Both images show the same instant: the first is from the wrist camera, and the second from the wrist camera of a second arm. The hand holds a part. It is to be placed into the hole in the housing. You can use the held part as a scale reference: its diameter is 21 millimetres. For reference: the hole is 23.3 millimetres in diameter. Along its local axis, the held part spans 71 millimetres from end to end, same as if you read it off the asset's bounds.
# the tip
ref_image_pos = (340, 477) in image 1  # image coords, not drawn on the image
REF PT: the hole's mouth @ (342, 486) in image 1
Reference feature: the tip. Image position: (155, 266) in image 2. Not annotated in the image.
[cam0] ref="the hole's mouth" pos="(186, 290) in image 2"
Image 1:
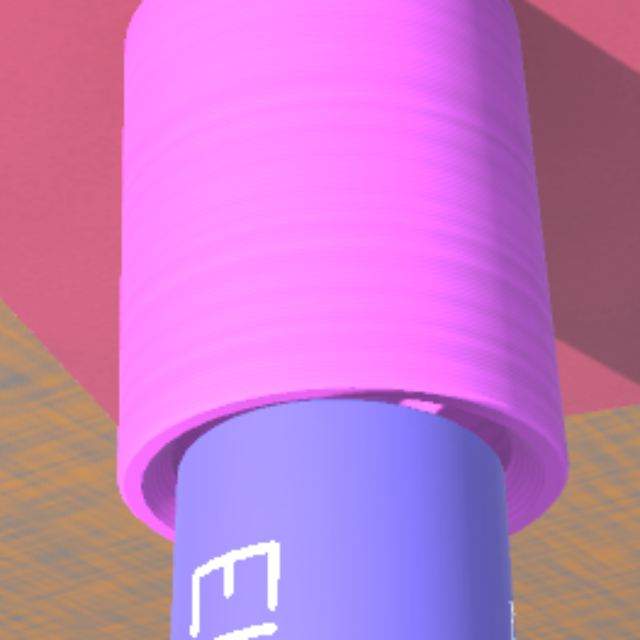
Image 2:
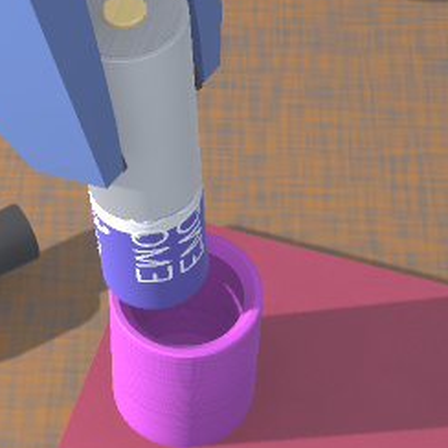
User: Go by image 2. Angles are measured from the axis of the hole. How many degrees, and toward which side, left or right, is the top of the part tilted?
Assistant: 4 degrees, left
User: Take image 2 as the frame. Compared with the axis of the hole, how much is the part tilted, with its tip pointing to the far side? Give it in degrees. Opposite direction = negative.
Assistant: -1
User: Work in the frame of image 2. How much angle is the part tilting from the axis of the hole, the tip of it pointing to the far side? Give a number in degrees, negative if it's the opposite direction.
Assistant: -1
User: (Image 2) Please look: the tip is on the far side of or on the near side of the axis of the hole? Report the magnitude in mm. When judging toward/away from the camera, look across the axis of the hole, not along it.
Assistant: 4 mm to the far side
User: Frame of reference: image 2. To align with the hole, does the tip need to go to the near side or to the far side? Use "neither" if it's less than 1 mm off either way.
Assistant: Near side
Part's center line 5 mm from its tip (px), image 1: (341, 548)
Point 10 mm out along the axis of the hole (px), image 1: (349, 630)
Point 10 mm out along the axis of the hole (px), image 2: (187, 261)
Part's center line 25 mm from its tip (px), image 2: (145, 187)
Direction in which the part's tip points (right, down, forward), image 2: [0.09, 0.63, 0.77]
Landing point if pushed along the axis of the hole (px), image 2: (155, 273)
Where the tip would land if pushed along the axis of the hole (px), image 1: (338, 440)
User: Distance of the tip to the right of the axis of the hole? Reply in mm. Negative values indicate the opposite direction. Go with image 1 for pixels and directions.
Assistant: 0
